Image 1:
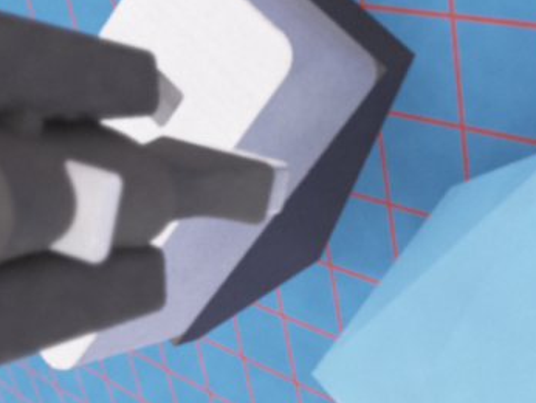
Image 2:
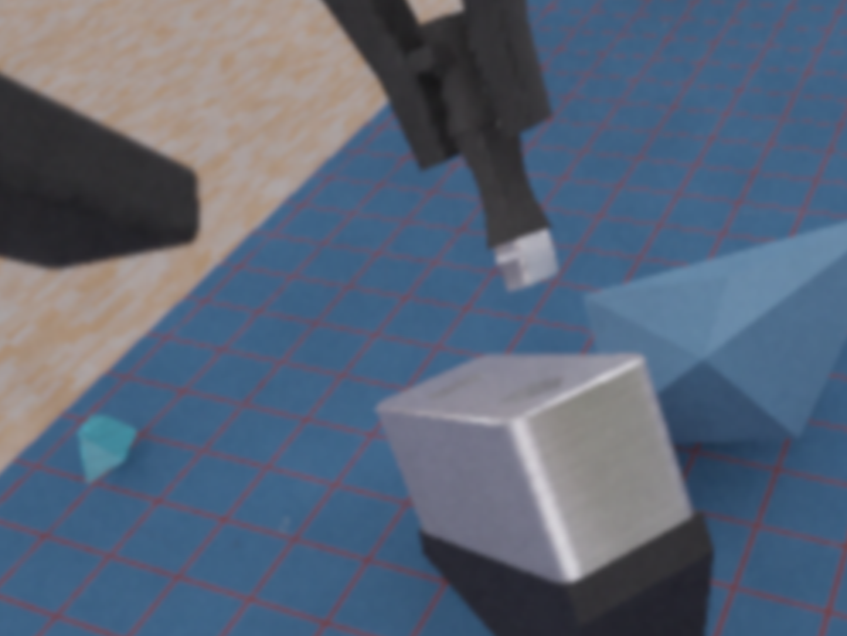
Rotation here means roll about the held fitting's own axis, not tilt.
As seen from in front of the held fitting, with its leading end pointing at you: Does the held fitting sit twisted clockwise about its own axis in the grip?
No
